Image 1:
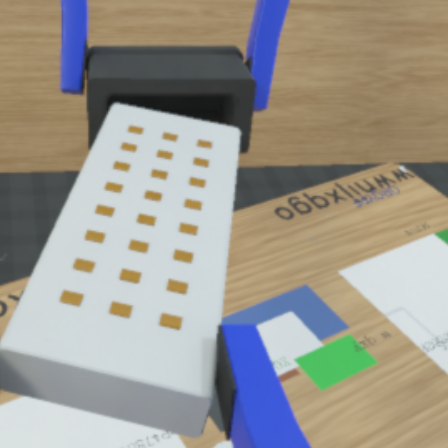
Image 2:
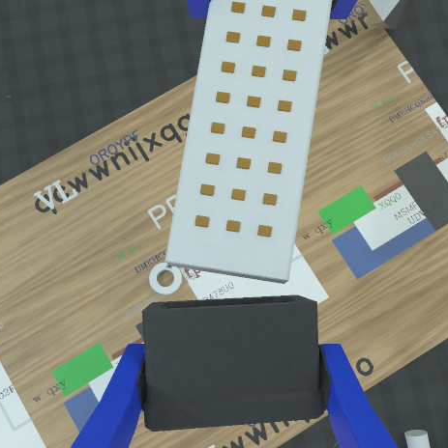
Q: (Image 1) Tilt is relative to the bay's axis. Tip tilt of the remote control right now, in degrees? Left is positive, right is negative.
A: -13°
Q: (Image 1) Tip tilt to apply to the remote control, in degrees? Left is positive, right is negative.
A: +13°
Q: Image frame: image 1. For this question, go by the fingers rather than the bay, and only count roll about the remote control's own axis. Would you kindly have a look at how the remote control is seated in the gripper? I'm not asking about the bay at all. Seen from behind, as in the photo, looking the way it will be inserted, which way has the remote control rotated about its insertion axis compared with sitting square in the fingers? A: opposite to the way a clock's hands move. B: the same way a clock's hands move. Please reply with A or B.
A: B
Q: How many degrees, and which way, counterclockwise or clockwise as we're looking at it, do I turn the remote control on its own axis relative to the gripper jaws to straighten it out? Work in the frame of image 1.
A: 7 degrees counterclockwise
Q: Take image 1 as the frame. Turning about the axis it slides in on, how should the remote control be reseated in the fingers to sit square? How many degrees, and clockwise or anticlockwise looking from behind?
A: 7 degrees anticlockwise
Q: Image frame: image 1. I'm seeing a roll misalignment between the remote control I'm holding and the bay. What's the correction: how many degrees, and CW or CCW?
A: 7° CCW
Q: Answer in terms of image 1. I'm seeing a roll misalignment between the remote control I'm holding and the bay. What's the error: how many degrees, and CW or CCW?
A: 7° CW
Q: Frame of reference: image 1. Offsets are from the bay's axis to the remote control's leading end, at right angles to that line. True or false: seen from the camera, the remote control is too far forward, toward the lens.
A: False
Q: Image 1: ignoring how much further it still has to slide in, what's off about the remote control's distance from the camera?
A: it's too far
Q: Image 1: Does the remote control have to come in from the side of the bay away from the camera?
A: Yes
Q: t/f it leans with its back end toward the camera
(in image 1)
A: false
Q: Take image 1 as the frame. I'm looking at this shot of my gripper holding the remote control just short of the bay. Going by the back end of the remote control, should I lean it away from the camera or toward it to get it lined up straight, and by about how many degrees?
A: Toward the camera, 3°
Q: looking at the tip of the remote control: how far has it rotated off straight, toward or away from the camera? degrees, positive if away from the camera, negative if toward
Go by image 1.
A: -3°
